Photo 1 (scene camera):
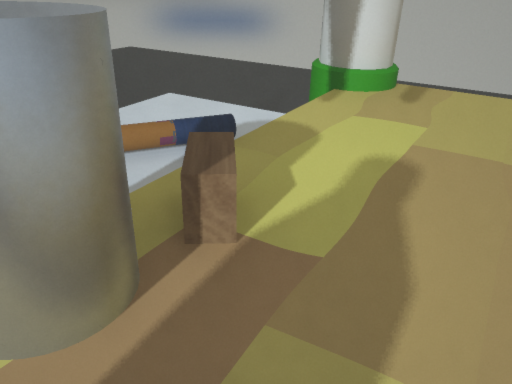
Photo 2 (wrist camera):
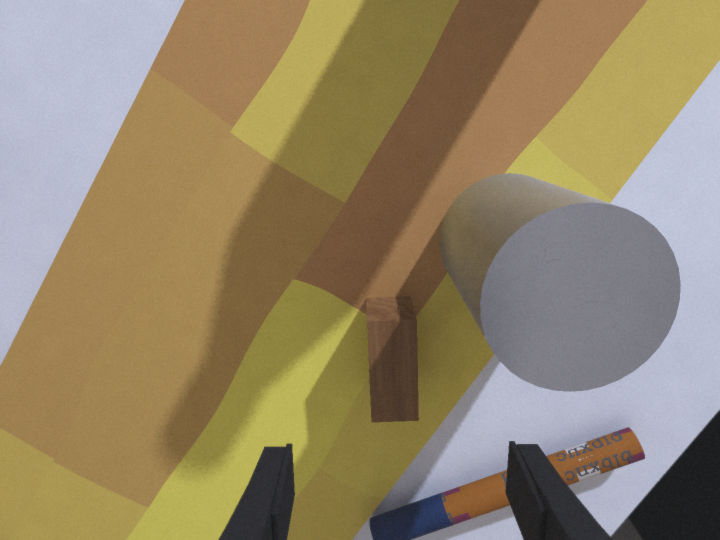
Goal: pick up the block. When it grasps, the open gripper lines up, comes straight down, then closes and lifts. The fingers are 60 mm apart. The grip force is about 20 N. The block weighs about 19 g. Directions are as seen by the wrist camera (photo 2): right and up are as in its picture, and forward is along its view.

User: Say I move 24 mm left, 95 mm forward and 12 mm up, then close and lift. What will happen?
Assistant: A finger hits the block on the way in.
